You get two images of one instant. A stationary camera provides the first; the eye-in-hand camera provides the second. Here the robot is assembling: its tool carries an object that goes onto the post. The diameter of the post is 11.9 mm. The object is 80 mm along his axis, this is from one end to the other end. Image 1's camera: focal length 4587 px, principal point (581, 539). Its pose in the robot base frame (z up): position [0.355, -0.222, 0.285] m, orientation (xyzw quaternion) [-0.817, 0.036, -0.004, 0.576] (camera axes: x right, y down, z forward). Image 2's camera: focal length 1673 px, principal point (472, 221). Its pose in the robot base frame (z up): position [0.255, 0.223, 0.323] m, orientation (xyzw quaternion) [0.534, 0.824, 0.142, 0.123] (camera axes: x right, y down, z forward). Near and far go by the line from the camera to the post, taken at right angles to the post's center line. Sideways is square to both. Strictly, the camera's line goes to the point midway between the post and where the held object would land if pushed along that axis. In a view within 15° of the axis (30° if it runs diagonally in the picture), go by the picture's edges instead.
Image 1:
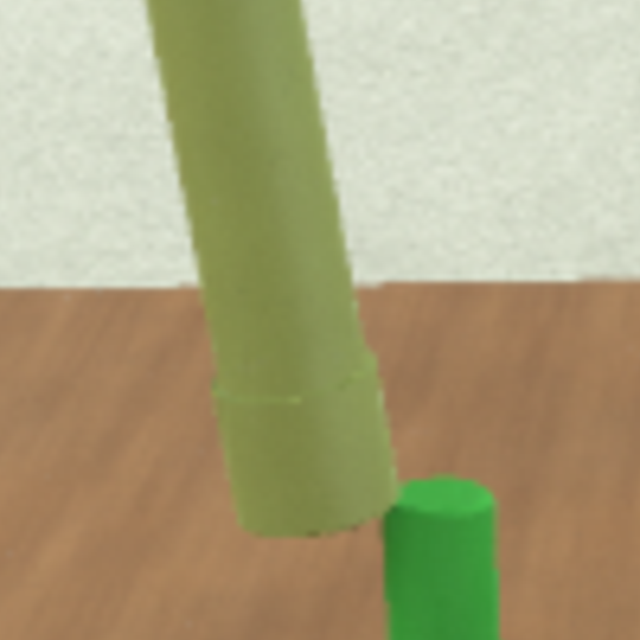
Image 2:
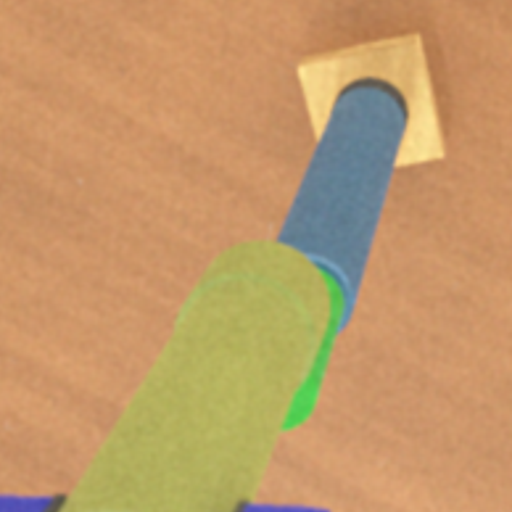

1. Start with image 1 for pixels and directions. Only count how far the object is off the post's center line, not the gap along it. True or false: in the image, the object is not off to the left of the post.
False
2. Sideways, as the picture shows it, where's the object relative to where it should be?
Too far left
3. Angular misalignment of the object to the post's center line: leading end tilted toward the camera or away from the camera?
away
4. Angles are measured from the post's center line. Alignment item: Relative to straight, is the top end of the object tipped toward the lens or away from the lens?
The top end is tipped 2° toward the lens.
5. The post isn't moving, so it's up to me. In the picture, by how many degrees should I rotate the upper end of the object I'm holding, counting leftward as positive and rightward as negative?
-7°
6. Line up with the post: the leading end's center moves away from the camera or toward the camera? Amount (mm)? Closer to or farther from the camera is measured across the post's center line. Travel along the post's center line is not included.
away, 5.6 mm
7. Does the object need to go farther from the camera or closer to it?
Farther from the camera, by 5.6 mm.
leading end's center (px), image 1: (318, 507)
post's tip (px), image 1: (437, 494)
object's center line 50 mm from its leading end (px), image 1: (231, 42)
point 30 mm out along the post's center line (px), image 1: (423, 216)
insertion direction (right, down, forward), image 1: [0.03, 0.94, 0.34]
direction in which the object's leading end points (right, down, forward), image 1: [0.15, 0.92, 0.37]
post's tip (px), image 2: (271, 394)
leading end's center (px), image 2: (263, 303)
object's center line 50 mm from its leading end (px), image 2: (188, 454)
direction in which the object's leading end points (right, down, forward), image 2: [0.03, -0.25, 0.97]
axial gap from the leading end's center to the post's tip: 1.2 mm
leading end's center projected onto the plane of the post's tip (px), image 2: (265, 300)
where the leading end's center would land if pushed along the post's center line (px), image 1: (319, 518)
